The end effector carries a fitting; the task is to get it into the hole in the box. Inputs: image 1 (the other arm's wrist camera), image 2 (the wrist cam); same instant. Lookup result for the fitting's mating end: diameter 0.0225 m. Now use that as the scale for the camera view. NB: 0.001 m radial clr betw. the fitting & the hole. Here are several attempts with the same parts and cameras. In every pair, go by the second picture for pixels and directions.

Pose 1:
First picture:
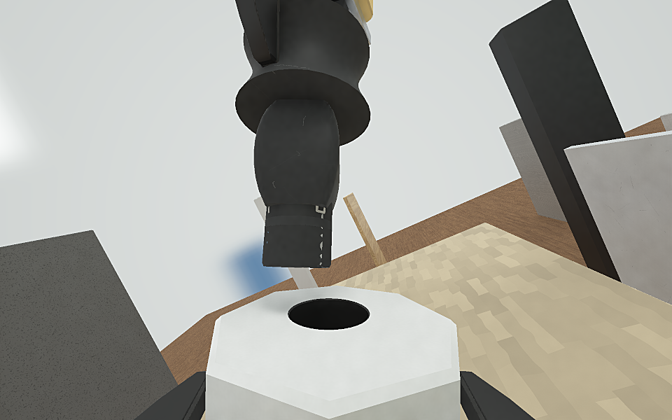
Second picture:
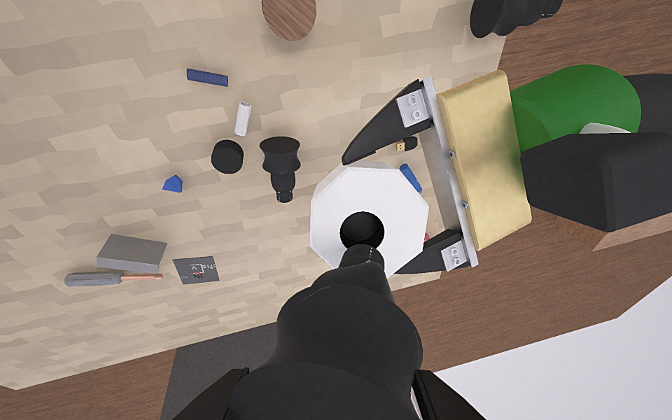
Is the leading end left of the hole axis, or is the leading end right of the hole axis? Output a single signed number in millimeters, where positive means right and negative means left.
-4
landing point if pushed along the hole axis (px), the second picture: (360,252)

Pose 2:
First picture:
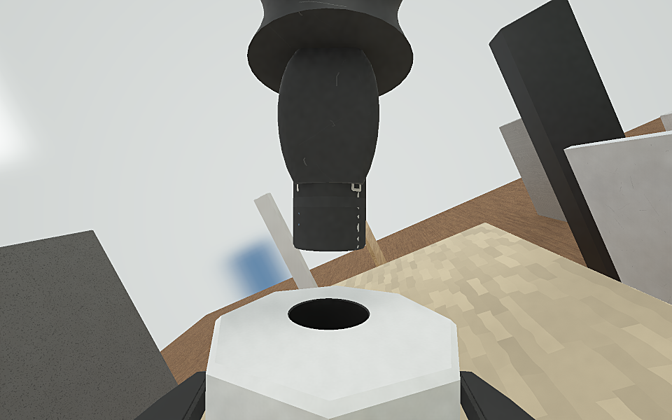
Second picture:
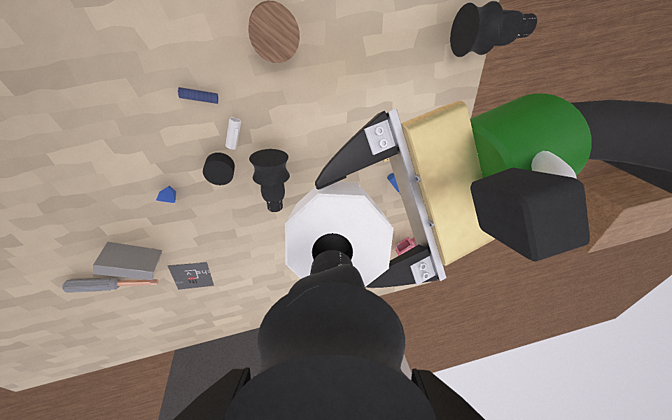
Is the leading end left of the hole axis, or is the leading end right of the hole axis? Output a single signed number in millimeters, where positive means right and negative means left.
0
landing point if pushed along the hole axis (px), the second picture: (332,252)

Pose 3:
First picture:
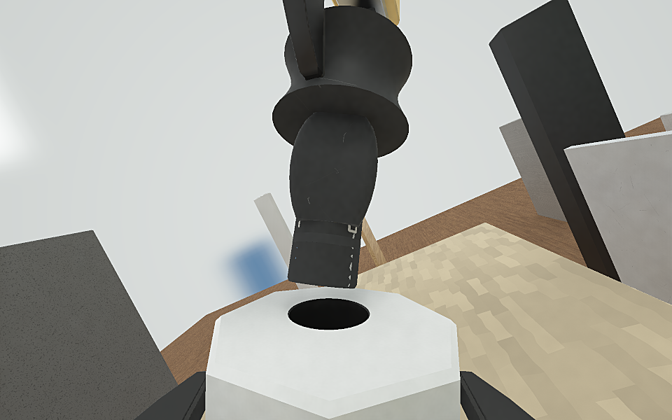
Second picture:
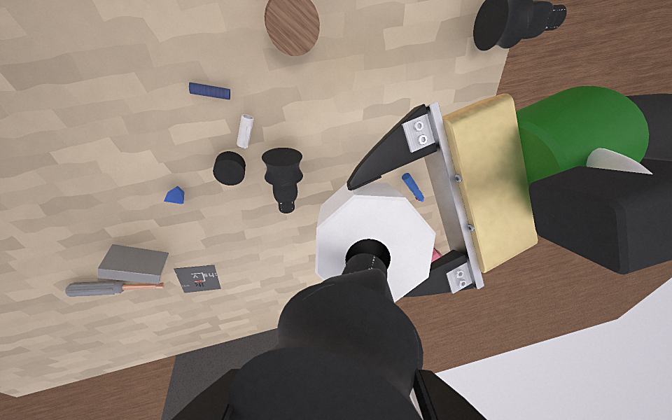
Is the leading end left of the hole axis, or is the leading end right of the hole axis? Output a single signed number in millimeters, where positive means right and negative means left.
-3
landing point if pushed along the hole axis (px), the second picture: (364,265)

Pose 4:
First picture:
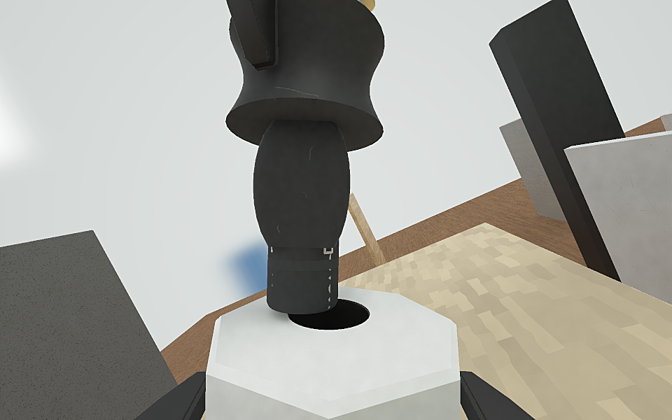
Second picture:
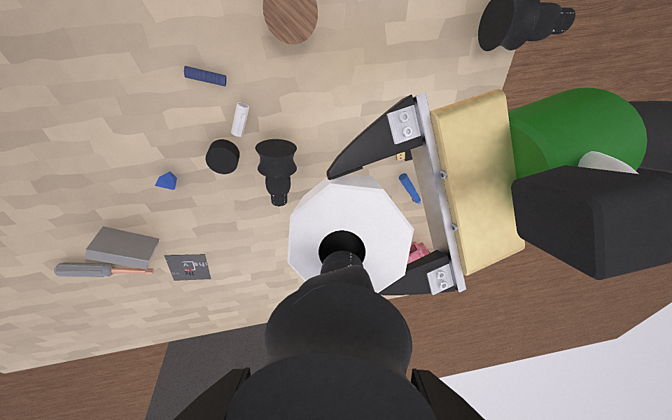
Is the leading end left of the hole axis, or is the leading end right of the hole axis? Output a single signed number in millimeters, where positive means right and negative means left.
0
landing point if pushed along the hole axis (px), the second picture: (342,267)
